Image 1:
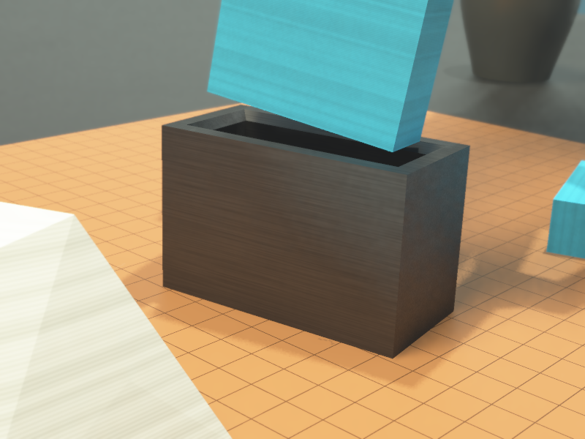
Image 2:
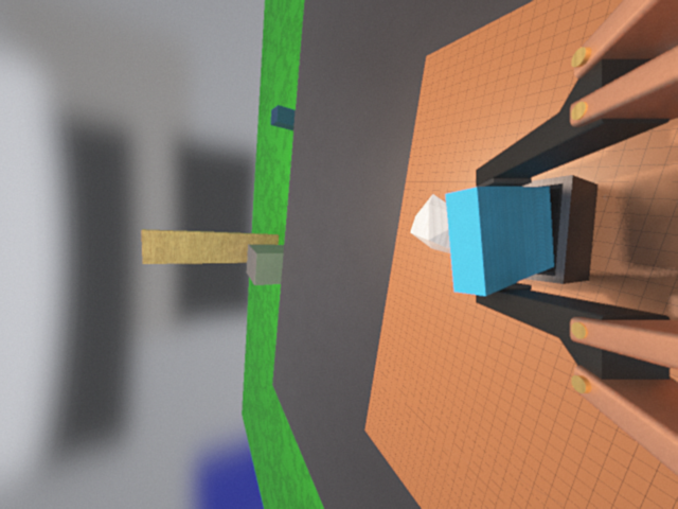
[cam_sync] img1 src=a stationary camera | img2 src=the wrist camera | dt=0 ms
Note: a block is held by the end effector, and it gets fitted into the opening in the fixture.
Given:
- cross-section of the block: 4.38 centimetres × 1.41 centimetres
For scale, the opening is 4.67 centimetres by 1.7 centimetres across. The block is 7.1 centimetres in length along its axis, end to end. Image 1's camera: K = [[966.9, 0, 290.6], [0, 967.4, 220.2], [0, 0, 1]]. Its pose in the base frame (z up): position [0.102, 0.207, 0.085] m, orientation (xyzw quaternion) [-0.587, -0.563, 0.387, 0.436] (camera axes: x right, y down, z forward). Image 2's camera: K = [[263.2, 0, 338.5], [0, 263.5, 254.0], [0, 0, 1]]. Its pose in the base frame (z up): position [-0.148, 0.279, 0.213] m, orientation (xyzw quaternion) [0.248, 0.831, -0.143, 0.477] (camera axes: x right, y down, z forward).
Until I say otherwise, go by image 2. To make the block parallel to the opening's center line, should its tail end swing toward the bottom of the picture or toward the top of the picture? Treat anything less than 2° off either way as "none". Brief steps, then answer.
Leading end at (536, 227)
50 mm back along its center line: (490, 237)
If it were straight, that would be at (485, 222)
The difference has a component of 14.2 px toward the bottom of the picture
At about 2.17 px/mm, that's 14.2 / 2.17 = 6.5 mm
Its tail end leans asin(6.5 / 50) = 7° that way, so its leading end points toward the top of the picture
Final answer: up
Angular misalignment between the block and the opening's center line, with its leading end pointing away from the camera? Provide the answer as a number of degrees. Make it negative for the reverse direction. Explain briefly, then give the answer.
Leading end at (536, 227)
50 mm back along its center line: (490, 237)
If it were straight, that would be at (485, 222)
The difference has a component of 7.8 px nearer to the camera
At about 2.09 px/mm, that's 7.8 / 2.09 = 3.7 mm
Its tail end leans asin(3.7 / 50) = 4° that way, so its leading end points further from the camera
Final answer: +4
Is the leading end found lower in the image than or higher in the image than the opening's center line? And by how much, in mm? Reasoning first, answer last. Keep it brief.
Leading end at (536, 227), opening at (537, 230)
Gap along the axis ≈ 3.6 mm
Pushed straight in, it lands at (539, 228)
Its miss has a component of 2.4 px toward the top of the picture
Scale that way ≈ 1.77 px/mm
Offset = 2.4 / 1.77 = 1.4 mm
Final answer: higher, 1.4 mm
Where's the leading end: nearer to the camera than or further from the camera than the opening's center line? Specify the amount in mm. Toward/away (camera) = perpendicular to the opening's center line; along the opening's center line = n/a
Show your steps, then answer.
Image 2: leading end at (536, 227), opening at (537, 230)
Image 1: leading end at (311, 116), opening at (313, 135)
Let g be the gap along the axis, d the offset away from image 2's camera, and s the offset downward in image 2
s ≈ -1.4 mm
In image 2 it looks 0.5 mm out along the axis: 0.39 g + 0.92 d + 0.01 s = 0.5
In image 1 it looks 3.9 mm out along the axis: 0.97 g - 0.18 d - 0.15 s = 3.9
Solving: g = 3.6 mm, d = -1.0 mm
Final answer: nearer, 1.0 mm
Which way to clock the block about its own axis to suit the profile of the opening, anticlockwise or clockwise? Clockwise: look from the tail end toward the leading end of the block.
clockwise
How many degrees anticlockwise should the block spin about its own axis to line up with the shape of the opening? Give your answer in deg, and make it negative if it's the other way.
-4
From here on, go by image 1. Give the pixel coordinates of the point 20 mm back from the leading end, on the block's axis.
(330, 21)
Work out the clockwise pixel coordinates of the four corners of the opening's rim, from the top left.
(199, 124), (246, 111), (432, 146), (393, 162)
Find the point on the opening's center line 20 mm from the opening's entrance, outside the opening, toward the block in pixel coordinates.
(317, 38)
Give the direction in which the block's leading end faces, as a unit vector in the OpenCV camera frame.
[-0.18, 0.92, 0.34]
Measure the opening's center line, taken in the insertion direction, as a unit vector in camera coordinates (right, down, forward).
[-0.04, 0.95, 0.32]
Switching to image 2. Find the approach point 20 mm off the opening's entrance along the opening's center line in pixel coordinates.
(519, 228)
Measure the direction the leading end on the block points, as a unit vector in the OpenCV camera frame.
[0.83, -0.14, 0.54]
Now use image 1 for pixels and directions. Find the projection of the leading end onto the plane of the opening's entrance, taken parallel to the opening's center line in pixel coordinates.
(311, 133)
